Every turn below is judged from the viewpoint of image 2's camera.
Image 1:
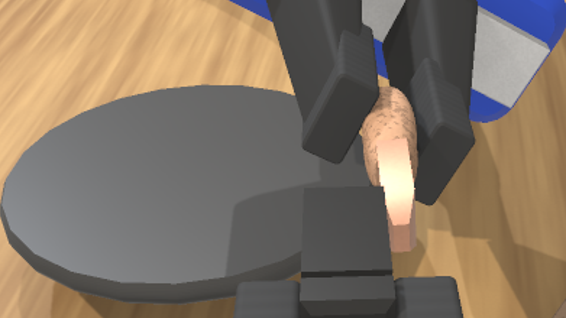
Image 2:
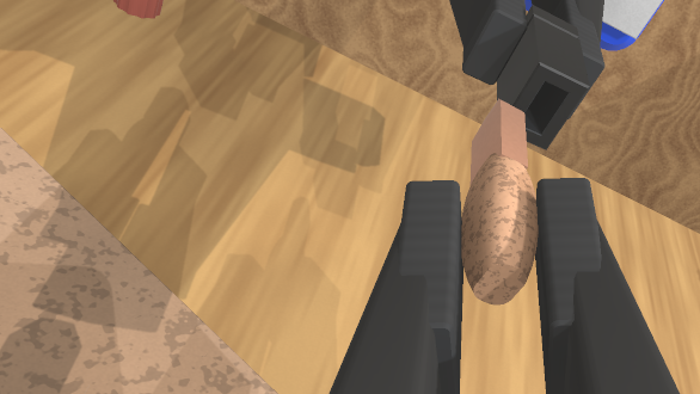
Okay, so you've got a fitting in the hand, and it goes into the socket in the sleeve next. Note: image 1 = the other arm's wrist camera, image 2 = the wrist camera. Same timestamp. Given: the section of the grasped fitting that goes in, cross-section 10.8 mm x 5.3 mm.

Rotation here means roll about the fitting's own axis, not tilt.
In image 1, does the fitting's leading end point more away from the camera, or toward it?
Toward
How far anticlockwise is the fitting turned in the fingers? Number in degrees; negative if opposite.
-32
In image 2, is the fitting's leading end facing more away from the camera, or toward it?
Away
